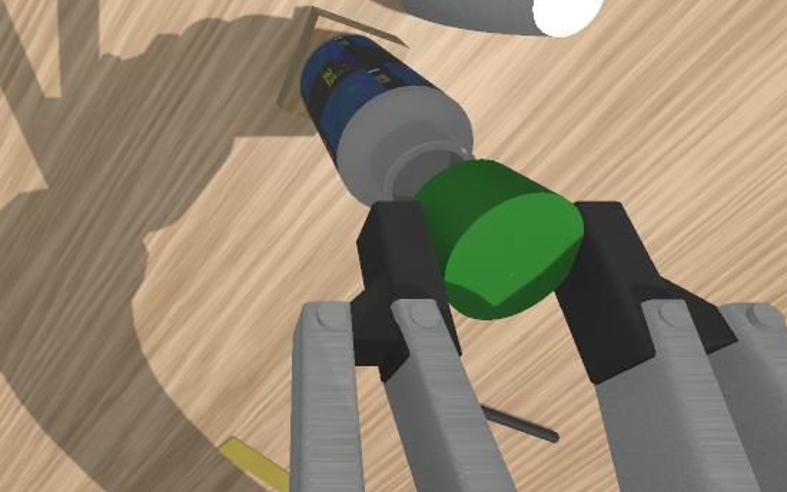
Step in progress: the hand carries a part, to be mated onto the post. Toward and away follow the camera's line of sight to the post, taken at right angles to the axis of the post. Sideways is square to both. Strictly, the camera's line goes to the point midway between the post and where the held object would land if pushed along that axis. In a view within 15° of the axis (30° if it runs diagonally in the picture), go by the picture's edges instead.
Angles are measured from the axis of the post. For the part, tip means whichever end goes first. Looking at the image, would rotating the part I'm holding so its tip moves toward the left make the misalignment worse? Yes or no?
Yes
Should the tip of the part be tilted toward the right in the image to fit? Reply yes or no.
yes
